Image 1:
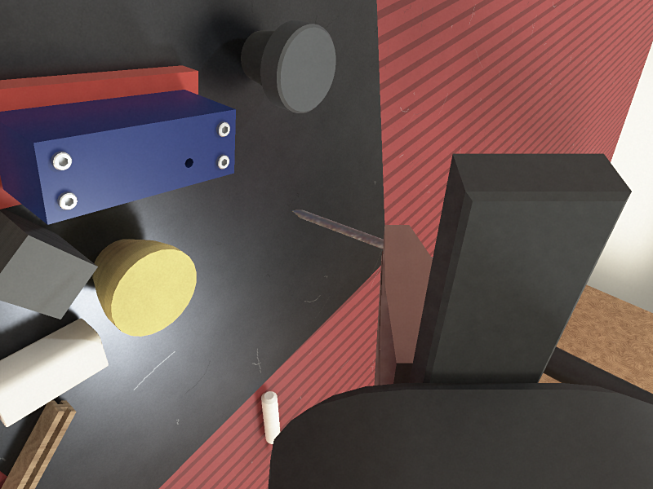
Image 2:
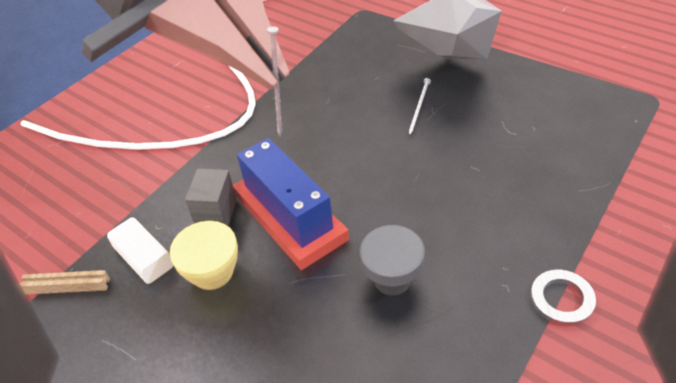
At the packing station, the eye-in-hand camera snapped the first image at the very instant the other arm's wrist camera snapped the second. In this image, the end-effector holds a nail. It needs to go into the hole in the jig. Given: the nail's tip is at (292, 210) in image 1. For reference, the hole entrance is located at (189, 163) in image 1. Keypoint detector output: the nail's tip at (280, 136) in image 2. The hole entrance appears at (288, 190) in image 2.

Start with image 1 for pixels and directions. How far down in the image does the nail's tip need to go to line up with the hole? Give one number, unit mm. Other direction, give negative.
1.1

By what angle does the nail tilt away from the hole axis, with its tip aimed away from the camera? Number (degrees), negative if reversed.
5

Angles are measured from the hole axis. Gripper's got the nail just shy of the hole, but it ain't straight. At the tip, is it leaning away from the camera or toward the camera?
Away

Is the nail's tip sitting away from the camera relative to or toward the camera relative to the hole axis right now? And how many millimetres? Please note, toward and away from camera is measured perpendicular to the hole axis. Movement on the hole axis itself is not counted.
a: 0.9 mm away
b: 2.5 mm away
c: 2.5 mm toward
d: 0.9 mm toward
b

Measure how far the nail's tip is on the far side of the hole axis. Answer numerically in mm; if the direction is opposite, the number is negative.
2.5

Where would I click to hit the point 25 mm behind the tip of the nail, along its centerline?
(366, 238)

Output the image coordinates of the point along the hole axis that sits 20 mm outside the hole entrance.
(232, 184)

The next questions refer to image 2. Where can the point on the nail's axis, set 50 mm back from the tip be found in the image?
(273, 44)

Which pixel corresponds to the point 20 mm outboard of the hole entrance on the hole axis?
(283, 164)

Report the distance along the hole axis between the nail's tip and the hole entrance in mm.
41.3 mm

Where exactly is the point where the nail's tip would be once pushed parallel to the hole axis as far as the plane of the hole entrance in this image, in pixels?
(291, 193)

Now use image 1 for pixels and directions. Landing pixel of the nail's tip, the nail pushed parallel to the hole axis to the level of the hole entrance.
(196, 162)

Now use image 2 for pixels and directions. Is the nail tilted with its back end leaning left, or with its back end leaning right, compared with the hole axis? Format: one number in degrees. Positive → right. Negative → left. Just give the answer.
5
